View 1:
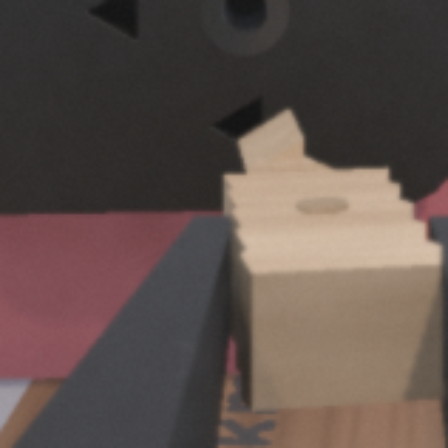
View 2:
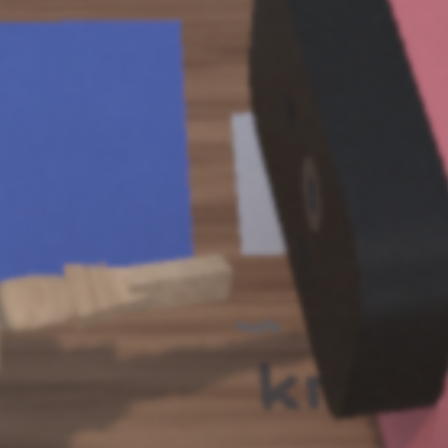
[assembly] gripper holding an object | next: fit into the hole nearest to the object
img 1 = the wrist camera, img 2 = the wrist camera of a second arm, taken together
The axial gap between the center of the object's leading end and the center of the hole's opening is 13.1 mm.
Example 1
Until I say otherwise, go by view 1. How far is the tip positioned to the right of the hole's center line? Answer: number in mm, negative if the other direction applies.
3

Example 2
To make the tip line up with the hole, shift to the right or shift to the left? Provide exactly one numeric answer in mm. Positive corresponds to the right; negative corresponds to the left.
-3

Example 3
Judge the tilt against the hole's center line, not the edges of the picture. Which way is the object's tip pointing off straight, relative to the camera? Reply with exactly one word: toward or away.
away

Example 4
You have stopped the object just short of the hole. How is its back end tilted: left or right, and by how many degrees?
Right, 5°

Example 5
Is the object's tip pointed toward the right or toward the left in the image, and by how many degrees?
Toward the left, 5°

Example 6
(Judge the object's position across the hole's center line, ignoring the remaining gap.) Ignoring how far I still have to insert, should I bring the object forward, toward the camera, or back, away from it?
I should bring it back.

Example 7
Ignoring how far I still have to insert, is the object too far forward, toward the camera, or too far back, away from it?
It's too far forward.
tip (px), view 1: [272, 138]
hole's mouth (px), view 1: [244, 126]
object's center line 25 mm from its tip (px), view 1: [293, 193]
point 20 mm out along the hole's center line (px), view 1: [242, 176]
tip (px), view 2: [227, 274]
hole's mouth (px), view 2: [303, 255]
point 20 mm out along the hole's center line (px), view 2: [179, 270]
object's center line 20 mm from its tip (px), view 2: [102, 292]
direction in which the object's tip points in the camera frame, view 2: [0.97, -0.16, 0.20]
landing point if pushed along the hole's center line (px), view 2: [309, 264]
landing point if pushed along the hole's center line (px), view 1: [271, 108]

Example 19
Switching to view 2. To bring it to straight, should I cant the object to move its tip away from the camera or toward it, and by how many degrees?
Tip toward the camera, 6°

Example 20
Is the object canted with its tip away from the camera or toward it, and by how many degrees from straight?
Tip away from the camera, 6°

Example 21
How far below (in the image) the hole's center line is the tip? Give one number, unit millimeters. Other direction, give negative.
1

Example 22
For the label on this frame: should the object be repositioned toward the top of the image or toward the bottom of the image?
Top
